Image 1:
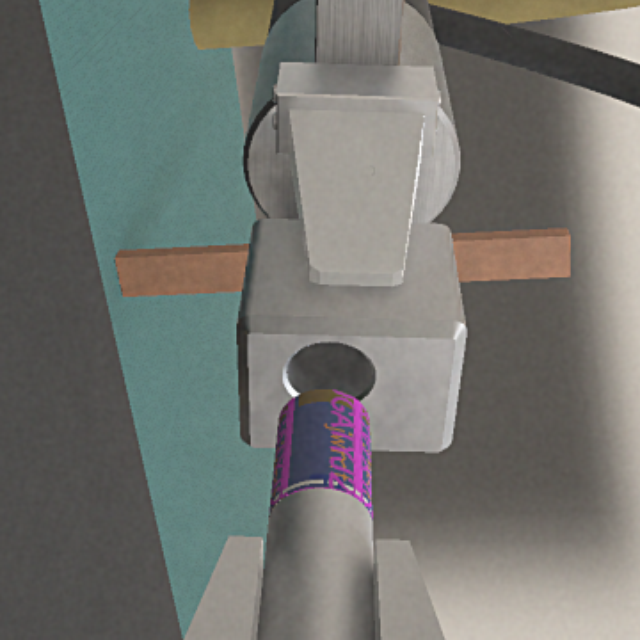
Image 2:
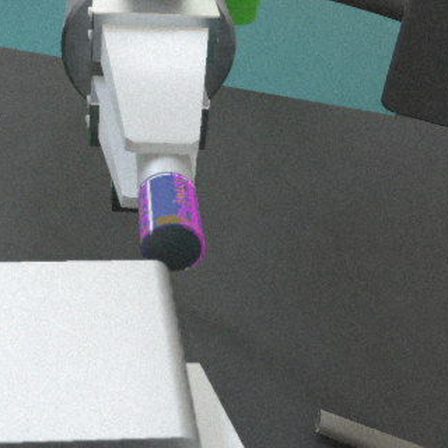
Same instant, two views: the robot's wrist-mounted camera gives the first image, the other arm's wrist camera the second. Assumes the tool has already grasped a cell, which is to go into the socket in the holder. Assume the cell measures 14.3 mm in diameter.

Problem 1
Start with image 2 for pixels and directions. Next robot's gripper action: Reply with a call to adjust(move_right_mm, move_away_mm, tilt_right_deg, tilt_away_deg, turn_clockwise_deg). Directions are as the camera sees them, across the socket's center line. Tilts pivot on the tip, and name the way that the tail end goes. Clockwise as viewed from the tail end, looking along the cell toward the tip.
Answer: adjust(-19.8, -3.5, -4, -1, 0)
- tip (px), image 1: [324, 422]
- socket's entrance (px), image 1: [329, 376]
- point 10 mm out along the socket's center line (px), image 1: [328, 417]
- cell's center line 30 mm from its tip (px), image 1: [317, 604]
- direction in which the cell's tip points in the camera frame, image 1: [0.00, -0.43, 0.90]
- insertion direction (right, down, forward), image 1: [0.00, -0.49, 0.87]
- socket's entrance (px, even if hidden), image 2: [87, 359]
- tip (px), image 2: [172, 249]
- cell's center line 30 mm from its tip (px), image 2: [163, 166]
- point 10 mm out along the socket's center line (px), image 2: [85, 314]
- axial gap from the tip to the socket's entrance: 28 mm
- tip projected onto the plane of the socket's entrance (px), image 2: [195, 359]
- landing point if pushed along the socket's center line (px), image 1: [328, 298]
